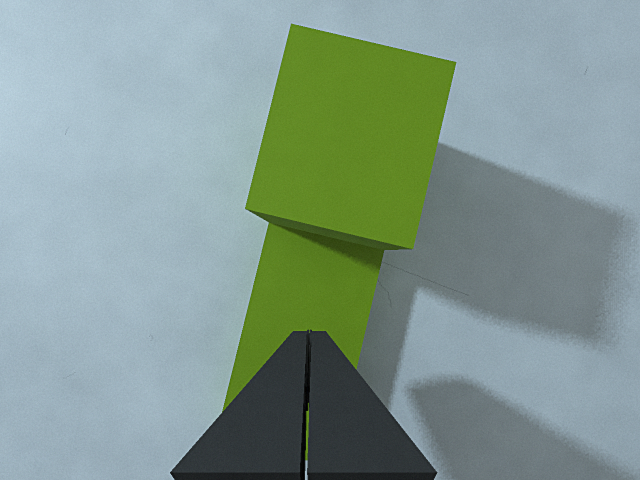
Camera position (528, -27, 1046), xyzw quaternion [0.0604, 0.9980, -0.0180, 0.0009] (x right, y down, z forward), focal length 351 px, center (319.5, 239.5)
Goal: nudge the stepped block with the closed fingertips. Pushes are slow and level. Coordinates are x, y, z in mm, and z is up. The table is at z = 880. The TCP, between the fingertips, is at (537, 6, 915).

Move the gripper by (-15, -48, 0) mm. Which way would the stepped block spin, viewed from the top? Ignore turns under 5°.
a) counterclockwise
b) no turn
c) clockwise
b

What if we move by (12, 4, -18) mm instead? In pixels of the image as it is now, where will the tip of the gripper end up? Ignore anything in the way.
(283, 344)

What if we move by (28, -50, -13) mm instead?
(230, 222)
